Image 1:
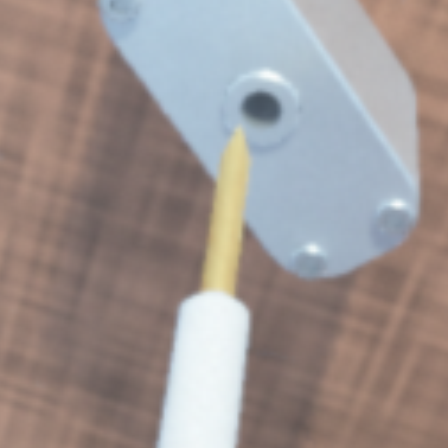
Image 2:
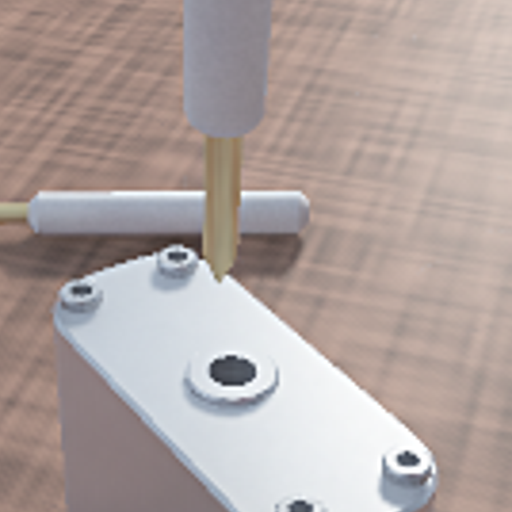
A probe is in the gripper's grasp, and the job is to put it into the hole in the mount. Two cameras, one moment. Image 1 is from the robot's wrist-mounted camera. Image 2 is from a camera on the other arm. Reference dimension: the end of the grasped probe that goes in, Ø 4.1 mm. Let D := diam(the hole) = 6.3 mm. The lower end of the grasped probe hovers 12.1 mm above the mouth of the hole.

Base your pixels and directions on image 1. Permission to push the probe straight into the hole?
Not yet. Swing the probe's back end 5 degrees left and 20 degrees to the near side, pivoting on its tip. Move the probe 2.3 mm right and 2.0 mm to the far side. Then guide it straight in.
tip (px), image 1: (239, 127)
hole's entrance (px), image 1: (261, 110)
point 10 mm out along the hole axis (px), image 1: (254, 138)
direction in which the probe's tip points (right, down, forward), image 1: [0.12, -0.70, 0.70]
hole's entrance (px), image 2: (232, 370)
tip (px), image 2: (219, 281)
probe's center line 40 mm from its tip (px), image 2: (226, 56)
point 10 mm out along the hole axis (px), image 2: (233, 307)
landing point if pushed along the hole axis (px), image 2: (218, 358)
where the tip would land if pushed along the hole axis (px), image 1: (249, 94)
